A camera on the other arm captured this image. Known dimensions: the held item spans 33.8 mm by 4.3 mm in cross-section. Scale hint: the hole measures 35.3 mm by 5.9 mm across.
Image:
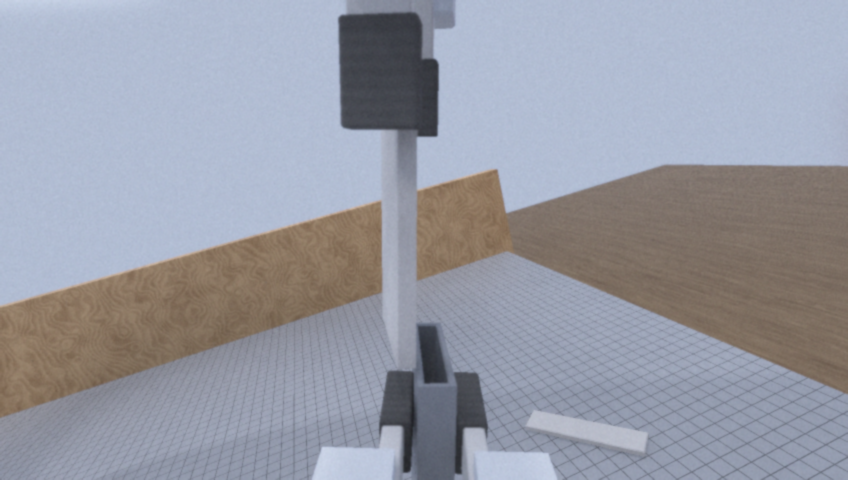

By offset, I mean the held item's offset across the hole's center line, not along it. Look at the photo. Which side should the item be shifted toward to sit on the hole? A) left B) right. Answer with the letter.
B
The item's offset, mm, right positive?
-9.4 mm
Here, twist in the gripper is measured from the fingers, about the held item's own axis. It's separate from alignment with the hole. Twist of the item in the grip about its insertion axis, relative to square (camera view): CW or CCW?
CCW
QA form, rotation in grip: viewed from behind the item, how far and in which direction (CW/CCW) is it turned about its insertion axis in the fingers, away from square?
18.3° CCW
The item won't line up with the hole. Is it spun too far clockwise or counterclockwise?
It's spun 8.1° too far counterclockwise.
